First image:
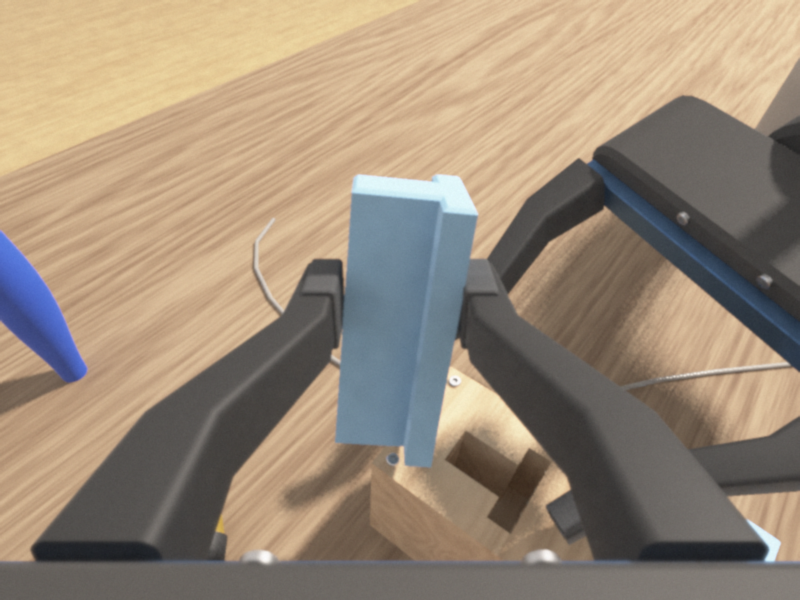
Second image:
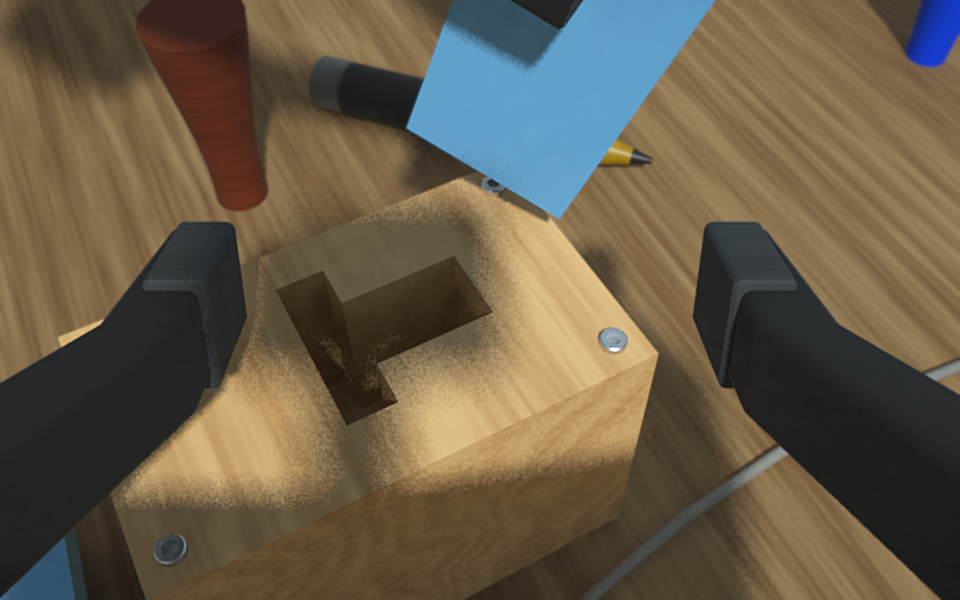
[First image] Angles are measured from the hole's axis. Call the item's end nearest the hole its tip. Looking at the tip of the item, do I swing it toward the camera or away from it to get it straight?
Away
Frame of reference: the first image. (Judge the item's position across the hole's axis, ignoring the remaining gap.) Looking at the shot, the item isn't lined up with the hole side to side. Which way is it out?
Left
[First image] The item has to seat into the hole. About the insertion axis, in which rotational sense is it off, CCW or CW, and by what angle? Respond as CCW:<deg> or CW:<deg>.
CCW:36.5
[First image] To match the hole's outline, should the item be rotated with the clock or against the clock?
with
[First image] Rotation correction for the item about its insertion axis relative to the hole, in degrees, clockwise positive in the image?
+36.5
